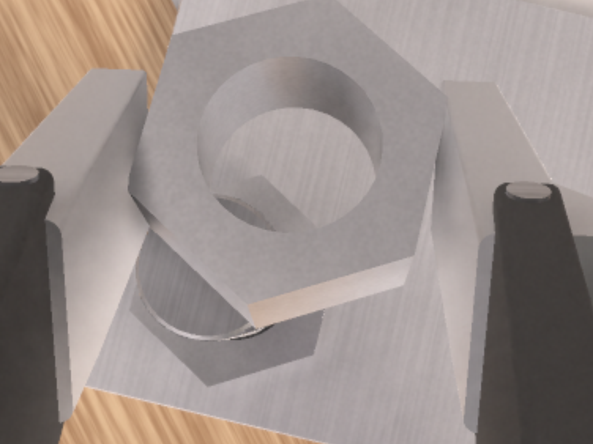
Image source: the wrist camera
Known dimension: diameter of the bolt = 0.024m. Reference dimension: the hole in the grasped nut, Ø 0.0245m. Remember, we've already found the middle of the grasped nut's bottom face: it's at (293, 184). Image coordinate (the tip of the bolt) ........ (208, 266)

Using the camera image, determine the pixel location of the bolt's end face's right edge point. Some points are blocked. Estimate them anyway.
(277, 266)

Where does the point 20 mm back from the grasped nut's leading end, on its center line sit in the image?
(290, 143)

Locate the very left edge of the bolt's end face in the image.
(138, 265)

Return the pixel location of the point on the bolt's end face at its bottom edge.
(207, 335)

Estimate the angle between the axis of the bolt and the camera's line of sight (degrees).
6 deg

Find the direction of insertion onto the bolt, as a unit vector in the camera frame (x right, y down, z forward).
[-0.04, 0.14, 0.99]

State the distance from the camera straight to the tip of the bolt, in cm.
17.9 cm

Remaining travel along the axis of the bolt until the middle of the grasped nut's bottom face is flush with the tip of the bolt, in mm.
Hard to tell from nearly end-on: probably 6 to 24 mm. A side view would settle it.

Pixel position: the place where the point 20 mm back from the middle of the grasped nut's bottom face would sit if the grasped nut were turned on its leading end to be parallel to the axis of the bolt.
(289, 166)

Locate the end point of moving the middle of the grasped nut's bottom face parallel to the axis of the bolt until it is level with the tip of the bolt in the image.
(295, 192)

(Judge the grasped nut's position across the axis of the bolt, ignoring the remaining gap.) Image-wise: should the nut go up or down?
Down

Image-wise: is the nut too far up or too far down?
Too far up

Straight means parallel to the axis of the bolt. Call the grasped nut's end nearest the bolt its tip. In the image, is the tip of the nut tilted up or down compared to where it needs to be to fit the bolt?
down
